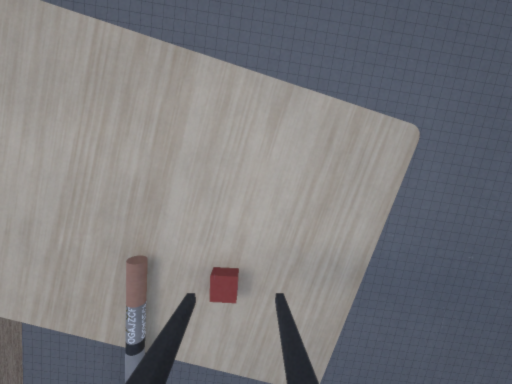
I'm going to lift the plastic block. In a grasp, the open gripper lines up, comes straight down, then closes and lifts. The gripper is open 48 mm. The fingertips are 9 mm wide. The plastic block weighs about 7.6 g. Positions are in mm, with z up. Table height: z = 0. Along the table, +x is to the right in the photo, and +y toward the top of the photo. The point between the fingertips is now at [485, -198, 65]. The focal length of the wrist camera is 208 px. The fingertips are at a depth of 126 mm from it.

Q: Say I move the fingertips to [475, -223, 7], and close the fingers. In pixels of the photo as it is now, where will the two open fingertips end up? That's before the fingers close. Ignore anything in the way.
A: [203, 282] and [257, 282]

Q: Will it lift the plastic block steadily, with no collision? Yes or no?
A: Yes
